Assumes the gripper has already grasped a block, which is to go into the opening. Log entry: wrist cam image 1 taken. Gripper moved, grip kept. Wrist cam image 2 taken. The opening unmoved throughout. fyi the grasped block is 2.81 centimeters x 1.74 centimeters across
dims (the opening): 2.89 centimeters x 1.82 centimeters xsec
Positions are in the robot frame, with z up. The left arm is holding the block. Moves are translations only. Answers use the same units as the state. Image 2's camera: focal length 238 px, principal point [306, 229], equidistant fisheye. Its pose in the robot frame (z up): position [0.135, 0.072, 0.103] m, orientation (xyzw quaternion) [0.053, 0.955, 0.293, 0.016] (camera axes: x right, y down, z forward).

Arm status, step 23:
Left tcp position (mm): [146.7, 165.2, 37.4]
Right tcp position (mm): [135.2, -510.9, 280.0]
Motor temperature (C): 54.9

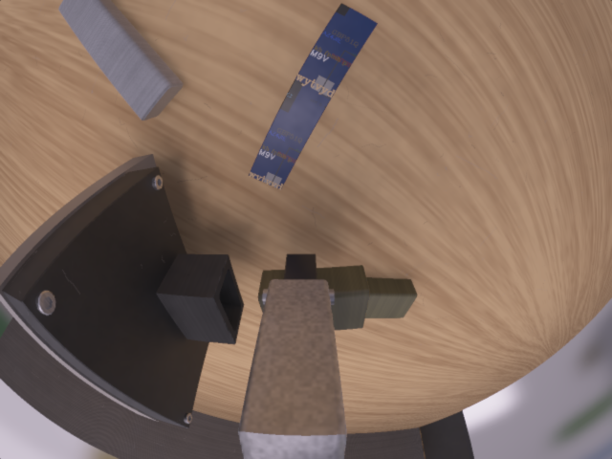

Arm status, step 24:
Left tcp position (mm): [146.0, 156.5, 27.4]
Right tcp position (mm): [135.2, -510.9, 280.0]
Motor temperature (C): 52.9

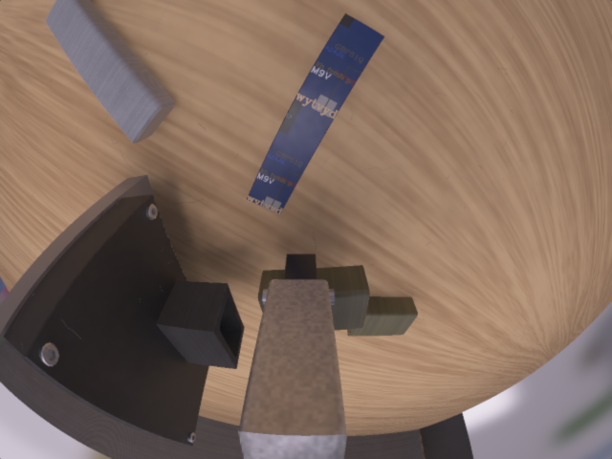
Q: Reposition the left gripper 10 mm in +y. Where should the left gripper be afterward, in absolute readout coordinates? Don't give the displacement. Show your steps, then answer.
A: Now at [146.0, 156.5, 27.4]
Move by [0.0, 10.0, 0.0]
x: 146.0 + 0.0 = 146.0
y: 156.5 + 10.0 = 166.5
z: 27.4 + 0.0 = 27.4
Answer: [146.0, 166.5, 27.4]
